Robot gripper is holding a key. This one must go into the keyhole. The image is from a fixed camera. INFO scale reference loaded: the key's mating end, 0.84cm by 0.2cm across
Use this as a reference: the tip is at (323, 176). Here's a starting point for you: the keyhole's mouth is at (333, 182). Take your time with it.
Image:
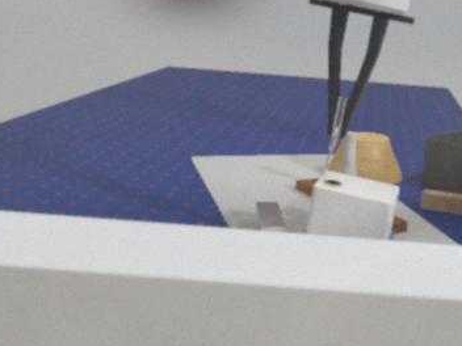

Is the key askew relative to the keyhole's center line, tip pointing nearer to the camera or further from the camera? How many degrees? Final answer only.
further, 9 degrees
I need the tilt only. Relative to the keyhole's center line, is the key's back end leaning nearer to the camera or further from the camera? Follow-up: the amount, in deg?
nearer, 9 degrees
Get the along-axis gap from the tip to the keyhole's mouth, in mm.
1.8 mm
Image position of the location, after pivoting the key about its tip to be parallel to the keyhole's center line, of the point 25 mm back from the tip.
(327, 150)
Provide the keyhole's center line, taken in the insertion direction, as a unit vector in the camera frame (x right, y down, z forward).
[-0.19, 0.97, 0.13]
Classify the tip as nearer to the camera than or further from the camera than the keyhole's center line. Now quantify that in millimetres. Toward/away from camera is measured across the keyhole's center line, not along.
Unclear from this view: probably between 1.0 mm further and 20.0 mm further. I'd look again from closer, or from another side.
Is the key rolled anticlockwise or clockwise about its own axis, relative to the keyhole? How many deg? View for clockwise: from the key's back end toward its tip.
Can't tell exactly from this view: probably between 18 degrees clockwise and 50 degrees anticlockwise. A closer look or another angle would help.
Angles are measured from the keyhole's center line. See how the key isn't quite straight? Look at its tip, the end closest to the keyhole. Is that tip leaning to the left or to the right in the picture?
Left
